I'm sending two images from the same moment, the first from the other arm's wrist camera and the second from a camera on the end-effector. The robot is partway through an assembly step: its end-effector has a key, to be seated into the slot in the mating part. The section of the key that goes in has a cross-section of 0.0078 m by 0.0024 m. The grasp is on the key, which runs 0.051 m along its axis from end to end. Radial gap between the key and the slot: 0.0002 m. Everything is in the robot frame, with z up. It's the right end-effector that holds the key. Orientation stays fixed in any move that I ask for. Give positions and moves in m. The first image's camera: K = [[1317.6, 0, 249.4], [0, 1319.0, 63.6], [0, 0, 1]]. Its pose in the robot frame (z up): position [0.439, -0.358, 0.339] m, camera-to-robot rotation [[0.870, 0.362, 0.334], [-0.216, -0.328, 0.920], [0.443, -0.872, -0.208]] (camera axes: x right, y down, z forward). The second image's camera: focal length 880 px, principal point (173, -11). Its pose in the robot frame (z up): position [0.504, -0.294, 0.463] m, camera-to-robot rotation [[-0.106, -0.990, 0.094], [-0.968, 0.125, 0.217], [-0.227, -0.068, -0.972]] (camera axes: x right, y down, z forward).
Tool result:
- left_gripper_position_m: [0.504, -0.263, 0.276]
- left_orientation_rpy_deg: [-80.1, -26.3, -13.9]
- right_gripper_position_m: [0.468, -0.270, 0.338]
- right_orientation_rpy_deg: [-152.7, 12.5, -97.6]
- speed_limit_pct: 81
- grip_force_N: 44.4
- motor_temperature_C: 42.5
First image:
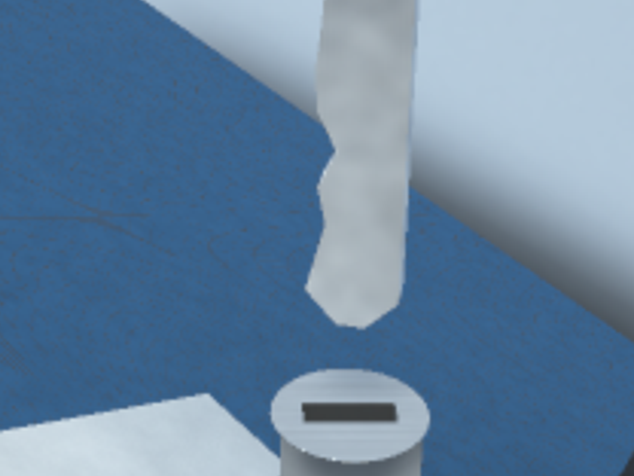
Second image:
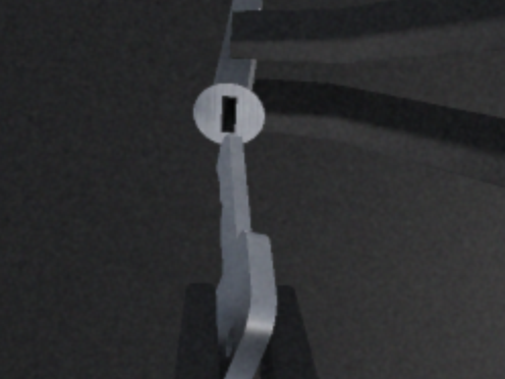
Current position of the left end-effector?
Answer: [0.504, -0.263, 0.276]
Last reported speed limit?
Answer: 81%
